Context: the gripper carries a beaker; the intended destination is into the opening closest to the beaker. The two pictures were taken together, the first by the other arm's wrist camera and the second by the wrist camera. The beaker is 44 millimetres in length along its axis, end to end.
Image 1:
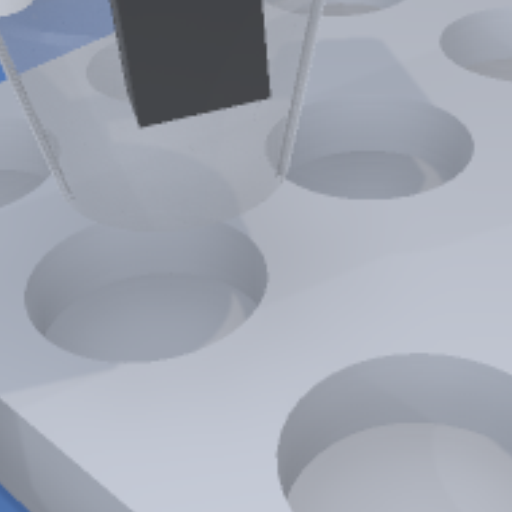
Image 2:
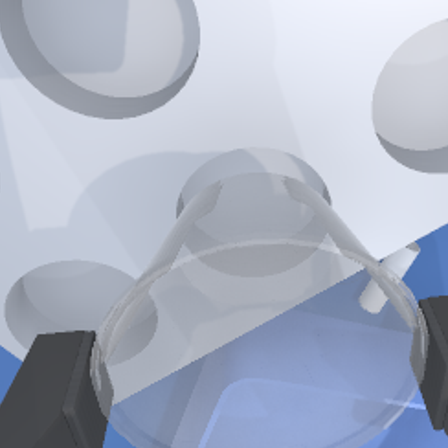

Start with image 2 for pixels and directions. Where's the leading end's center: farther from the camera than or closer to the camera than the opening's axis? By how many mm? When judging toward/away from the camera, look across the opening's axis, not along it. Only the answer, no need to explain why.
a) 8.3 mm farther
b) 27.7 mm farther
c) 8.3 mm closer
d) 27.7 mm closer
c

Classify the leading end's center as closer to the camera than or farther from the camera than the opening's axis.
Closer
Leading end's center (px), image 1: [173, 165]
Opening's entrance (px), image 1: [146, 279]
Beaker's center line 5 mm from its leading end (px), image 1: [171, 143]
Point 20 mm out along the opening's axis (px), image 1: [135, 199]
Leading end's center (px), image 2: [257, 245]
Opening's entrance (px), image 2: [255, 216]
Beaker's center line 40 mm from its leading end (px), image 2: [265, 360]
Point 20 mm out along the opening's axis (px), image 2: [257, 254]
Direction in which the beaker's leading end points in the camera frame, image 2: [-0.12, -0.48, 0.87]
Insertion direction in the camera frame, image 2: [-0.12, -0.48, 0.87]
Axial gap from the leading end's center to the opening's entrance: 26.5 mm
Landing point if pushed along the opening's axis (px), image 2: [254, 195]
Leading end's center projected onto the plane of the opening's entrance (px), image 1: [185, 272]

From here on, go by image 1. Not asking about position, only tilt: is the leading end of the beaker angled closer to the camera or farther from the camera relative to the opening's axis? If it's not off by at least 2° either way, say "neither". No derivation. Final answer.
neither
